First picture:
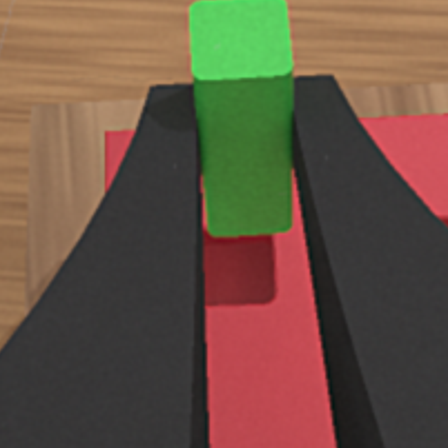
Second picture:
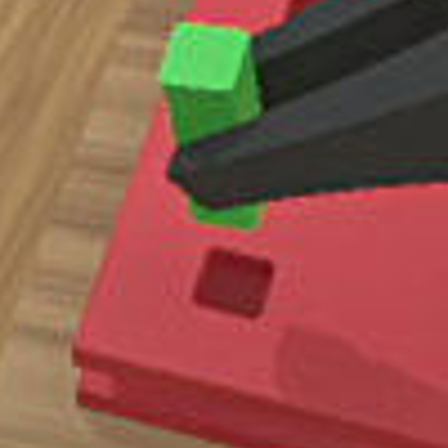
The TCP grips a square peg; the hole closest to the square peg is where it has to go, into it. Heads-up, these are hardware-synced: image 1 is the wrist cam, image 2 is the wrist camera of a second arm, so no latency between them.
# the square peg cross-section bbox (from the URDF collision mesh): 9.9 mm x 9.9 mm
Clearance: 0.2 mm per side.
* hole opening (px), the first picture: (233, 265)
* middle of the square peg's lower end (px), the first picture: (247, 197)
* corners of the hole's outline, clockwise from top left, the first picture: (192, 228), (271, 225), (275, 302), (194, 305)
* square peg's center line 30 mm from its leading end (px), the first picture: (240, 49)
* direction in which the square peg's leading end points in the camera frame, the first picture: [0.09, 0.61, 0.79]
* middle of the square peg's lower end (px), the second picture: (230, 198)
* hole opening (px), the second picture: (234, 282)
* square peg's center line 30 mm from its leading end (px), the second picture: (205, 66)
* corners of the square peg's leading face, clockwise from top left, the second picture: (205, 164), (273, 174), (256, 232), (187, 222)
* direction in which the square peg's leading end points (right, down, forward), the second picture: [0.16, 0.55, 0.82]
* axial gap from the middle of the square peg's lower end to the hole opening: 18.8 mm
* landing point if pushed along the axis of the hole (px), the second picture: (228, 263)
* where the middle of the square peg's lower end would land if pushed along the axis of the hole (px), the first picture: (254, 251)
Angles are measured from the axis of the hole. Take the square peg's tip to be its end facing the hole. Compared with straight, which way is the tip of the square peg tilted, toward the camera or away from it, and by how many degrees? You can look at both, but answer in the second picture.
Toward the camera, 4°
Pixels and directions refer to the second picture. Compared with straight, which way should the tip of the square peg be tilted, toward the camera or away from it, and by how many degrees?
Away from the camera, 4°
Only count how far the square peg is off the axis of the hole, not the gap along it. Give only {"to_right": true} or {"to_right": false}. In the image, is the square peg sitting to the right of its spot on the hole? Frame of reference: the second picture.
{"to_right": false}
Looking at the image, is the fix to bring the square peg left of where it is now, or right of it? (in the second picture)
The fix is to bring it right.
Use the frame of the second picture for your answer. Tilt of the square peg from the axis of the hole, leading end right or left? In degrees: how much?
right, 7 deg
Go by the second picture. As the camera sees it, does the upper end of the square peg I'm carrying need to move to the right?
Yes
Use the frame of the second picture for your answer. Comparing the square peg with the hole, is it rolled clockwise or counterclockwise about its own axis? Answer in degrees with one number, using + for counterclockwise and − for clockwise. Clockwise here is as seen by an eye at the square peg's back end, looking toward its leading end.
2
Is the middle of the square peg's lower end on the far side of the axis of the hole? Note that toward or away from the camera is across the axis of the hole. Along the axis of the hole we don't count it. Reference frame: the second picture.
yes
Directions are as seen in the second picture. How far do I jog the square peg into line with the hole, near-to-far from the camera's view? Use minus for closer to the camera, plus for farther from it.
-3.1 mm
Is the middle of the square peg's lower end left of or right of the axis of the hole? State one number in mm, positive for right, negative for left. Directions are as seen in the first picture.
2.9
